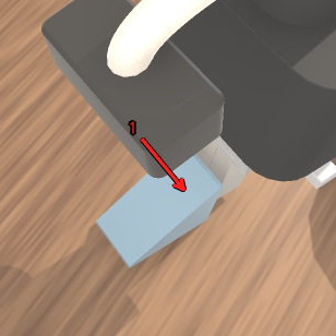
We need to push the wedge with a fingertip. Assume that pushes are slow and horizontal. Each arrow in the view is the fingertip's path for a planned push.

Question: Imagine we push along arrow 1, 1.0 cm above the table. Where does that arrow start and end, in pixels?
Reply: From (142, 139) to (183, 189)

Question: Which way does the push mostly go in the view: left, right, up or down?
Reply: down

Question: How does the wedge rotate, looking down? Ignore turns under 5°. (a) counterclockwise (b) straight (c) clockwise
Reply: c
